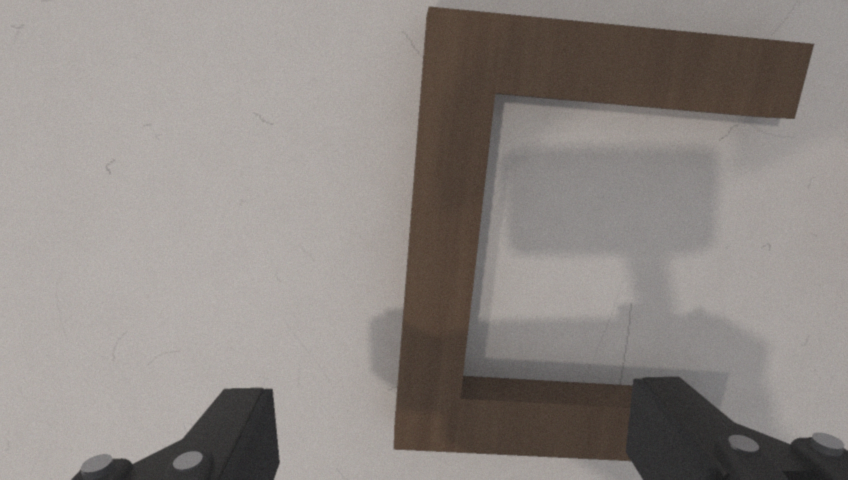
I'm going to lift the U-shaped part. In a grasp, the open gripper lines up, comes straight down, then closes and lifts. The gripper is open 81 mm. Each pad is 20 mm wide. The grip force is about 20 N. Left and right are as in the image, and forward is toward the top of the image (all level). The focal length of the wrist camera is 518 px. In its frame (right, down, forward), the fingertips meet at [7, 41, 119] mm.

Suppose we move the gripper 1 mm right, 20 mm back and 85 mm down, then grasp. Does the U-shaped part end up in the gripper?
Yes.

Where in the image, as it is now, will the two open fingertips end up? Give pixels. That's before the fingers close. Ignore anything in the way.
[335, 339] and [539, 334]

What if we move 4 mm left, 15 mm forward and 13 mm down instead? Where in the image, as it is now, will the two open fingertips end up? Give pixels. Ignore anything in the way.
[269, 341] and [597, 333]

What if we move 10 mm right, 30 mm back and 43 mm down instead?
[347, 425] and [594, 418]

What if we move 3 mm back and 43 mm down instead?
[311, 350] and [570, 343]
